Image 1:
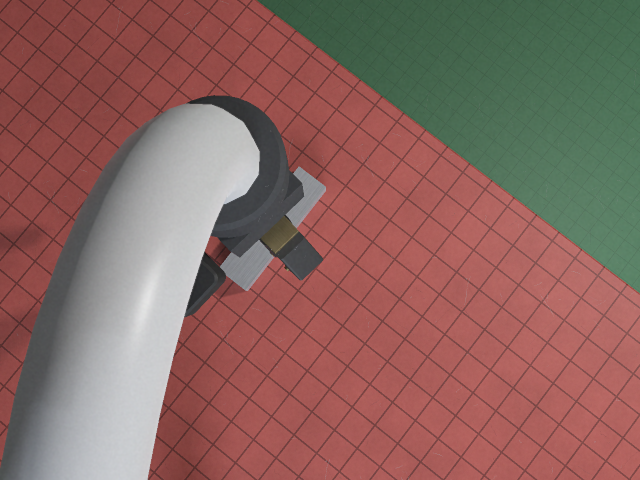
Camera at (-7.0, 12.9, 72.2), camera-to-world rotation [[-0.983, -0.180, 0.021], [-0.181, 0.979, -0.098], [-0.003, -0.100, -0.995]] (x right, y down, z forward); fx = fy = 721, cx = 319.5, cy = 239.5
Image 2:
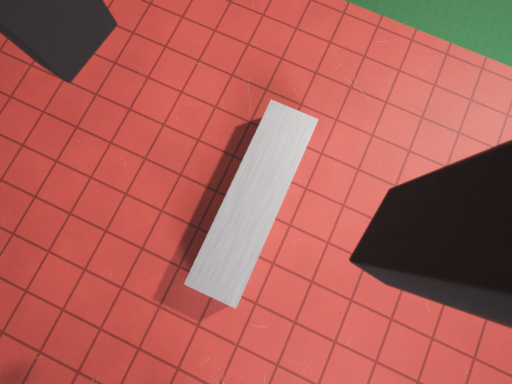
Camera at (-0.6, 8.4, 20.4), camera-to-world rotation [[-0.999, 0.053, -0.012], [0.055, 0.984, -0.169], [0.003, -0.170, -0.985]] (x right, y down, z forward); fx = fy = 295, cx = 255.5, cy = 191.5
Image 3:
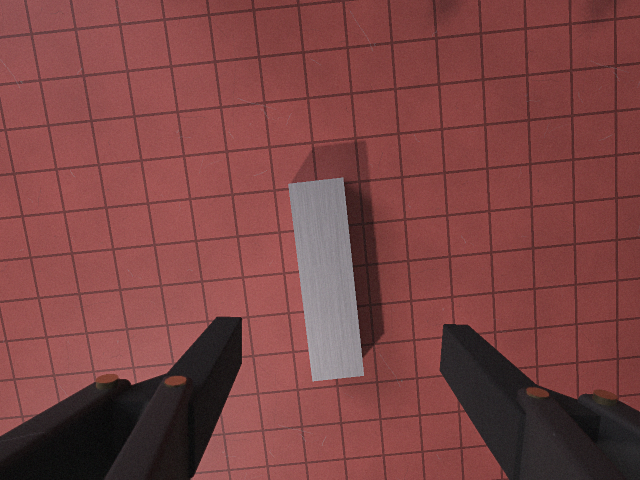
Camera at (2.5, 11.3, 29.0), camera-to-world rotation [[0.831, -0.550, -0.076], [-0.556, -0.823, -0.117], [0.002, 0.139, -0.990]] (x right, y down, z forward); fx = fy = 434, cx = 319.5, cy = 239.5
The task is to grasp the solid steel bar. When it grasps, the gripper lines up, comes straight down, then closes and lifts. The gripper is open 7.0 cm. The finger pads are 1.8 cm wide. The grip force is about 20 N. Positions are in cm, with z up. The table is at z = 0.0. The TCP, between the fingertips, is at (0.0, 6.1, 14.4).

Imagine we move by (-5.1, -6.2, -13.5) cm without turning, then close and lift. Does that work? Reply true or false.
false
